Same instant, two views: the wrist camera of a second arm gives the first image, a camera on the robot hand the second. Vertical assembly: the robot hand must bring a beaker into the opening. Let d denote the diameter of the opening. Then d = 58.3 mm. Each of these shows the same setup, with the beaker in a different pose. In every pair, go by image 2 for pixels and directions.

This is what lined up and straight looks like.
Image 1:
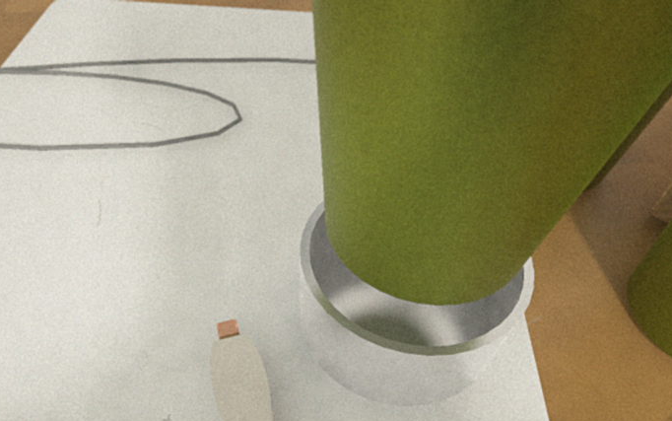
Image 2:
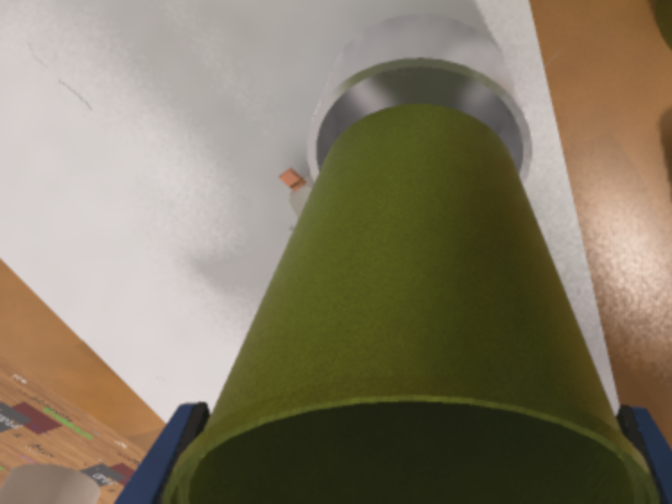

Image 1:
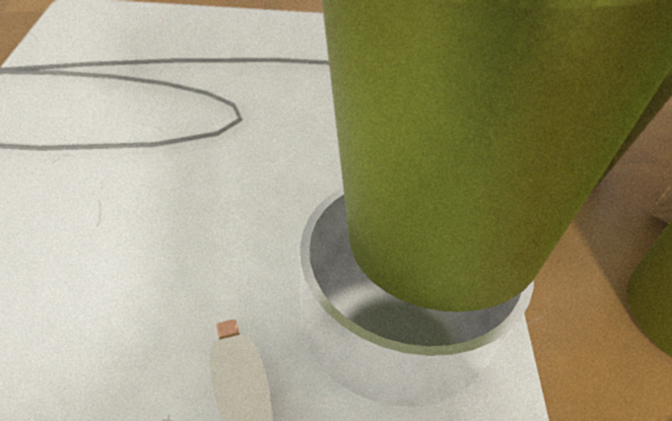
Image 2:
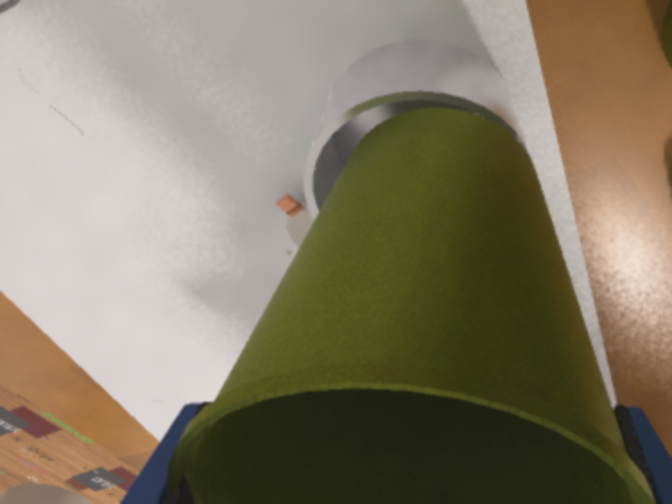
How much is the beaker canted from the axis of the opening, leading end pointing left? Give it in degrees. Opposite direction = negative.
-5.3

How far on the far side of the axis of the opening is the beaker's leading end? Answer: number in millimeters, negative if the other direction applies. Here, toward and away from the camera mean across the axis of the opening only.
-4.1
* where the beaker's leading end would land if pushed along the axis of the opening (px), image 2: [440, 179]

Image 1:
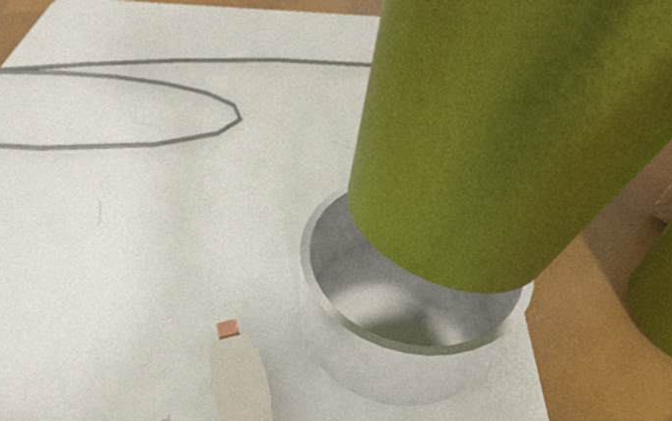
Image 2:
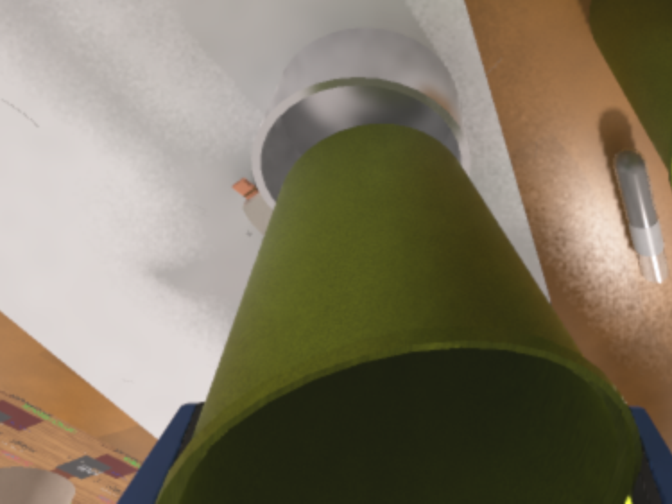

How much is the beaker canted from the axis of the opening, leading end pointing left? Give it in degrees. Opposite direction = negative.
5.8

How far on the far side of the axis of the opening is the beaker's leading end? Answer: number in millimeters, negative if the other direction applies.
-0.8
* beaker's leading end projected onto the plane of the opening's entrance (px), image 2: [378, 169]

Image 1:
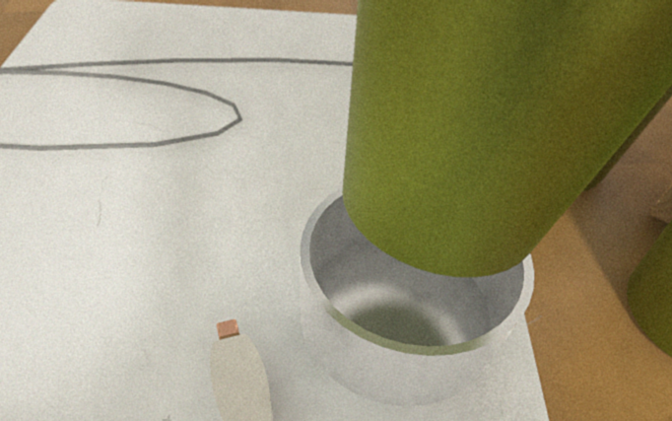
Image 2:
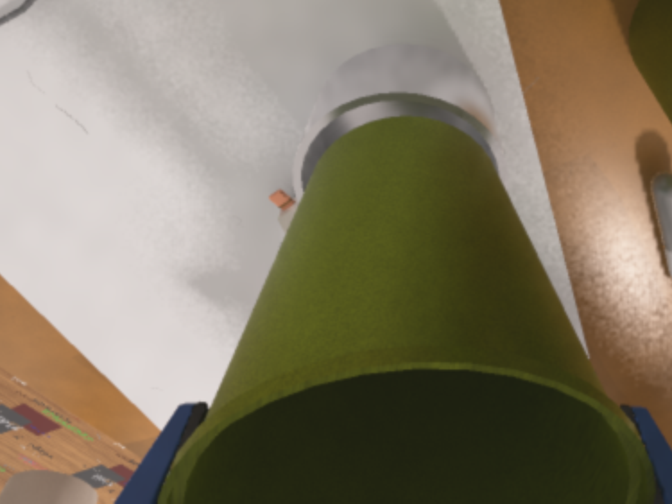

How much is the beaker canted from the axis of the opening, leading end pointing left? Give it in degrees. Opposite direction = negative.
2.9

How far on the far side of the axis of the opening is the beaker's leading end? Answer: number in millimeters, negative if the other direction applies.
-6.6
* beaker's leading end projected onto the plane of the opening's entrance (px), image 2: [407, 168]

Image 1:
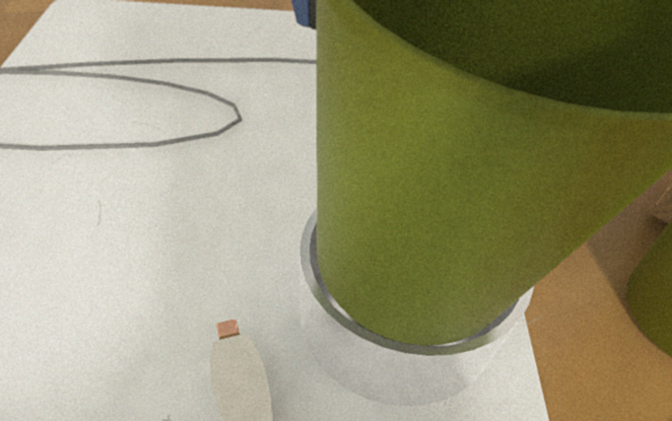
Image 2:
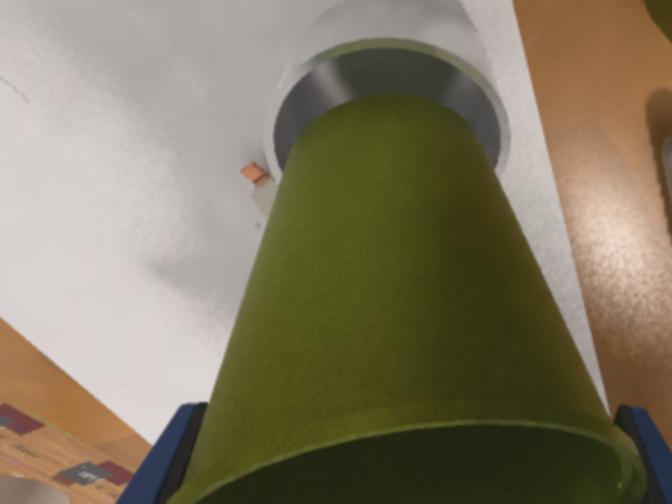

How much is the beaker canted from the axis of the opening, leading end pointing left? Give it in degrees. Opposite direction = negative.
4.8

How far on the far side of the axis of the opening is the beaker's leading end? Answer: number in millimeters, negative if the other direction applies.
5.2
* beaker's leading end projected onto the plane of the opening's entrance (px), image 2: [388, 165]

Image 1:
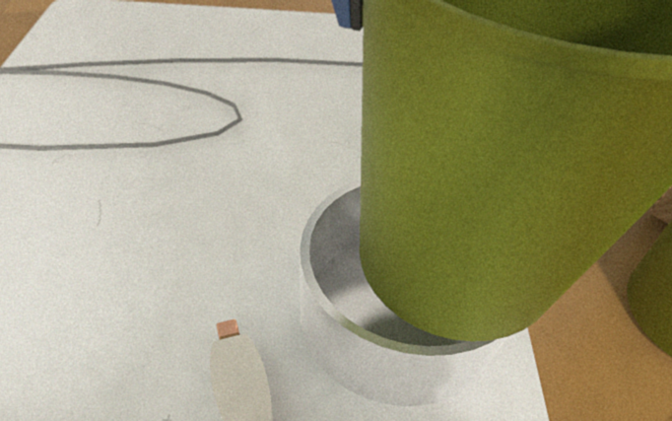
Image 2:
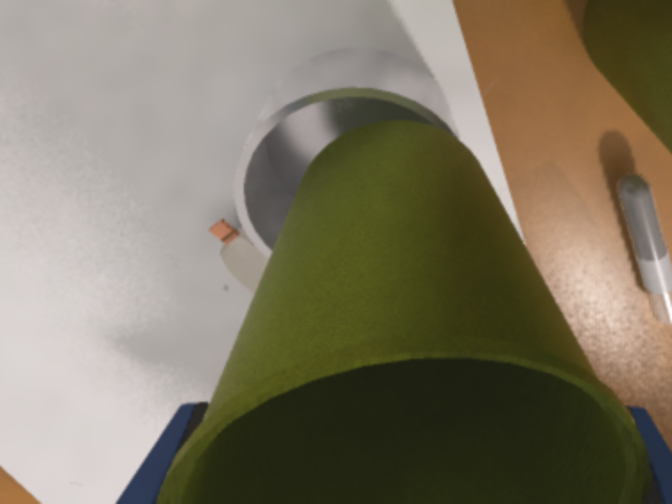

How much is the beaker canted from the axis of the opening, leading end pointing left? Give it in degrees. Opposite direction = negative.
-0.3

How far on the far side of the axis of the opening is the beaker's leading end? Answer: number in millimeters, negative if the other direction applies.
0.8
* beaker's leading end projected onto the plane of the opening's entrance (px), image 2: [394, 196]
